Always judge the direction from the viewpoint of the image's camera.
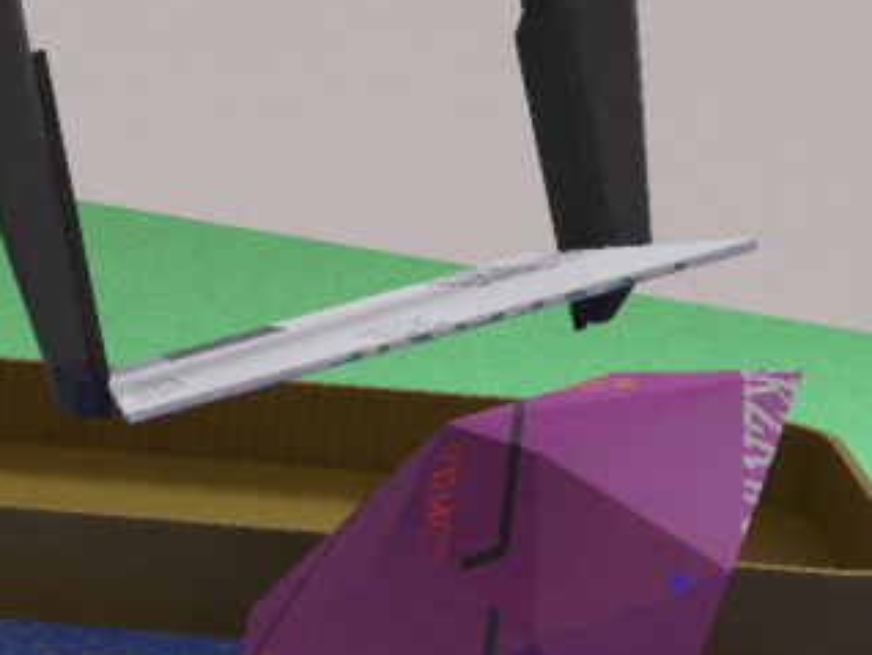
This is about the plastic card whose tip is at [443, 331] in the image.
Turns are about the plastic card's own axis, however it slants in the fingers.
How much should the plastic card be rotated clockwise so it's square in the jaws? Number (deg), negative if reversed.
5
